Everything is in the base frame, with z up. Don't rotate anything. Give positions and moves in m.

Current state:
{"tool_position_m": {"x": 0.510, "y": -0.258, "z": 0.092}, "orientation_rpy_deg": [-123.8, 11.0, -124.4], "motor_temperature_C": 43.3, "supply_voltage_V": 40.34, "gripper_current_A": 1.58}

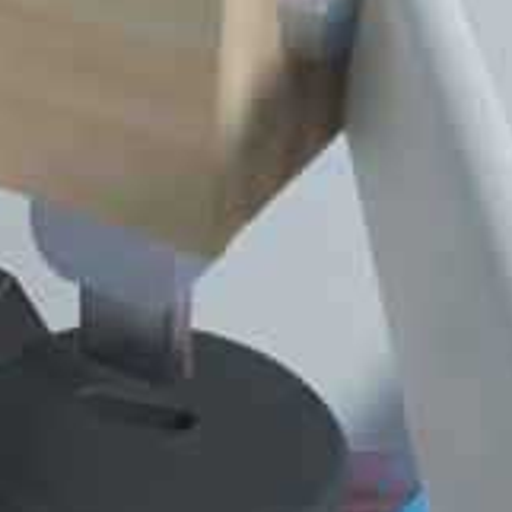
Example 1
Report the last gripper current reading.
1.58 A
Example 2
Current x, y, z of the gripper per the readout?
{"x": 0.510, "y": -0.258, "z": 0.092}
